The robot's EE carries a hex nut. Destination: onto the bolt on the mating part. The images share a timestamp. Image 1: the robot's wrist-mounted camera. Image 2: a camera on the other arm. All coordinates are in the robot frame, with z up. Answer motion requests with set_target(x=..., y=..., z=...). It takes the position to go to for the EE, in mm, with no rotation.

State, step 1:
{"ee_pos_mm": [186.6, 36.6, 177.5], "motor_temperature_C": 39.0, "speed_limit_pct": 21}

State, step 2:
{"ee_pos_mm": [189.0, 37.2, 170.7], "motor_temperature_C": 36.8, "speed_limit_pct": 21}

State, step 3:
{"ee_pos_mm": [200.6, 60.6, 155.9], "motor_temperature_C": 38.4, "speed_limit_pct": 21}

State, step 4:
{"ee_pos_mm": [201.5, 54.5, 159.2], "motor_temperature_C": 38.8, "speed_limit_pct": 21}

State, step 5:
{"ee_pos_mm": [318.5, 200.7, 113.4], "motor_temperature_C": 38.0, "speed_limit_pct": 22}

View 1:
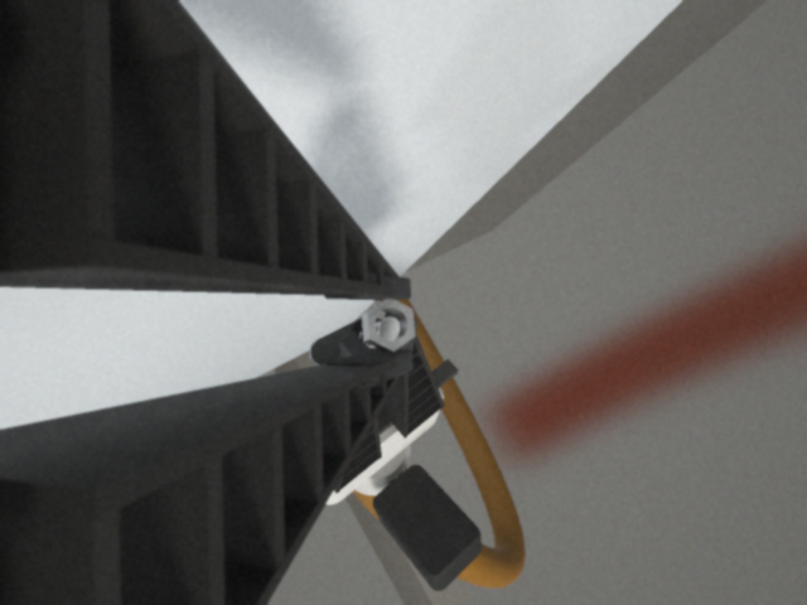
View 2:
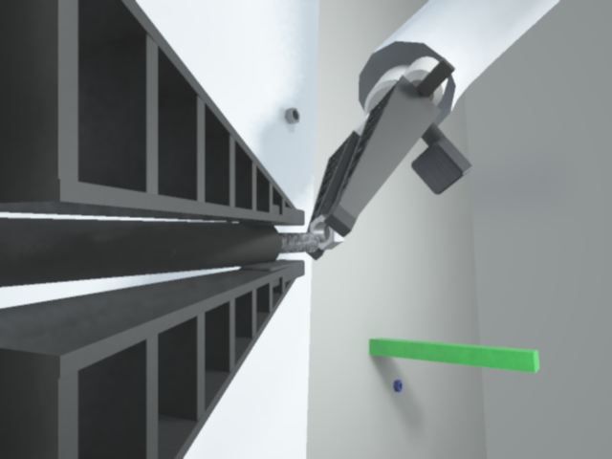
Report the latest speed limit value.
22%
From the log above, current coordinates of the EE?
[318.5, 200.7, 113.4]
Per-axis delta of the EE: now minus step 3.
[117.9, 140.1, -42.5]
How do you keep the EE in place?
set_target(x=318.5, y=200.7, z=113.4)
